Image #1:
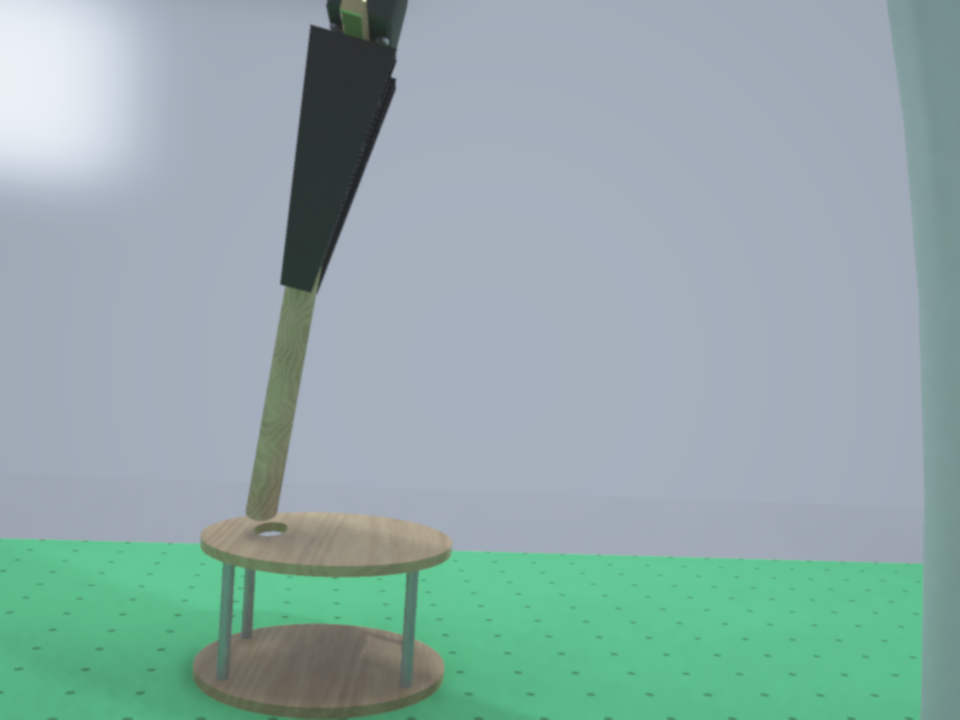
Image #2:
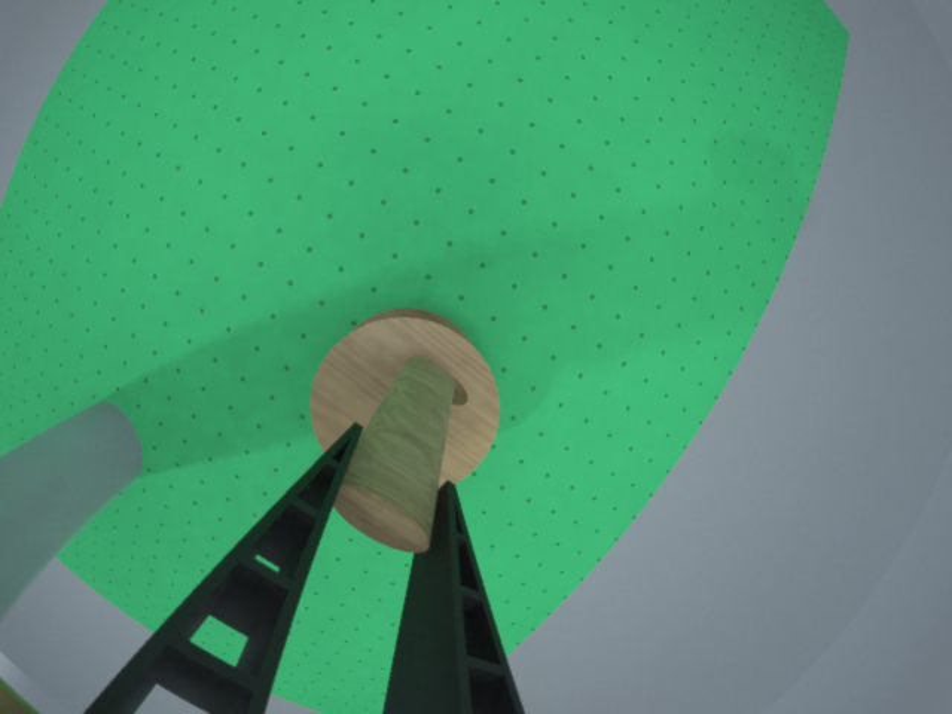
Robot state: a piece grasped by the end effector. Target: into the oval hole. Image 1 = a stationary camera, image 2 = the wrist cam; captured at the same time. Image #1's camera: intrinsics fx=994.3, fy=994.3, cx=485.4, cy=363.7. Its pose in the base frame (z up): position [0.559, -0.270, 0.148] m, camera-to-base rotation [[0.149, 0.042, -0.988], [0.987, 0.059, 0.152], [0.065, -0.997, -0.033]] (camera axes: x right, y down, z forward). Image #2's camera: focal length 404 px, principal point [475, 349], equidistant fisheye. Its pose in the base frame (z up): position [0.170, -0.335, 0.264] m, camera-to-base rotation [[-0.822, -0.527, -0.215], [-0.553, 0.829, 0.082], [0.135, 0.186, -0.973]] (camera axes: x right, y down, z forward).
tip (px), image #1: [261, 511]
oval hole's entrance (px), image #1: [270, 528]
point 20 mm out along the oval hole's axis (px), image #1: [273, 482]
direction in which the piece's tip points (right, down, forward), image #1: [-0.19, 0.98, 0.10]
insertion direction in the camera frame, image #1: [-0.06, 1.00, 0.03]
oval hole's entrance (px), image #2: [445, 387]
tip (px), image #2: [431, 374]
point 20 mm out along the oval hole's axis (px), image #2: [447, 398]
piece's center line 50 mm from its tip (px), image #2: [417, 413]
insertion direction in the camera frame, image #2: [-0.13, -0.19, 0.97]
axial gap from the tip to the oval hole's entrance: 10 mm
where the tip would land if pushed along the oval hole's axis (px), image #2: [430, 370]
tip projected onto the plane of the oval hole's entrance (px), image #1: [260, 534]
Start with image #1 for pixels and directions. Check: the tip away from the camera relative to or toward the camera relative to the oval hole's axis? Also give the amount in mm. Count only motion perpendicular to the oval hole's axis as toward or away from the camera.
toward, 11 mm
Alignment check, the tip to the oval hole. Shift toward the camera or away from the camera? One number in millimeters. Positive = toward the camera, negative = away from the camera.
-11
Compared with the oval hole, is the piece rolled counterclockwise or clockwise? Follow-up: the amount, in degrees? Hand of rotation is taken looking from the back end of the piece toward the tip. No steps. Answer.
counterclockwise, 2.1°
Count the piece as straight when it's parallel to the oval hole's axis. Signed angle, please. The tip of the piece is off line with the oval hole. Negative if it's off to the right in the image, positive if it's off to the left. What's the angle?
6.5°
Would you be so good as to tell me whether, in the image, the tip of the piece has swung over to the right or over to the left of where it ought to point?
It has swung 6.5° over to the left.
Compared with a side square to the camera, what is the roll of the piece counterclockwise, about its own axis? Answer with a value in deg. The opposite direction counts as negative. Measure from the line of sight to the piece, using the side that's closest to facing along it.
-5.1
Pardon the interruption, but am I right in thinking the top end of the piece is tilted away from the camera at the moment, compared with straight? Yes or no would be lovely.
No
